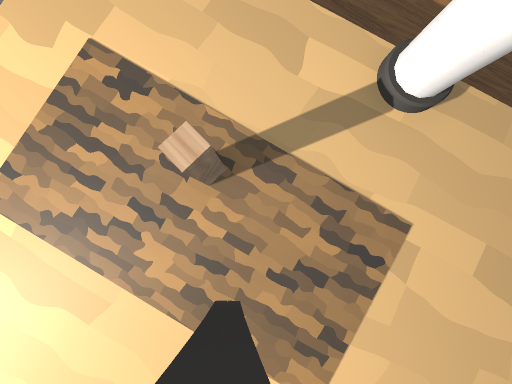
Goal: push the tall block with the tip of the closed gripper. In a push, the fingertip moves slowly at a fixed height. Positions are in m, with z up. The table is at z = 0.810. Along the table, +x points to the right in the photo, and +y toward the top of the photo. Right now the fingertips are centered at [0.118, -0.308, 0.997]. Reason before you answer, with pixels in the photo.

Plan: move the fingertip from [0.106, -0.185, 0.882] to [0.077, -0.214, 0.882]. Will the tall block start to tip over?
Center of mass: [200, 160]
Path: [230, 124] to [199, 153]
The push is 0.072 m up, and the edge of the base is 0.015 m past the center of mass.
Tipping takes table friction over about 0.2, and most tables have more.
Answer: Yes.
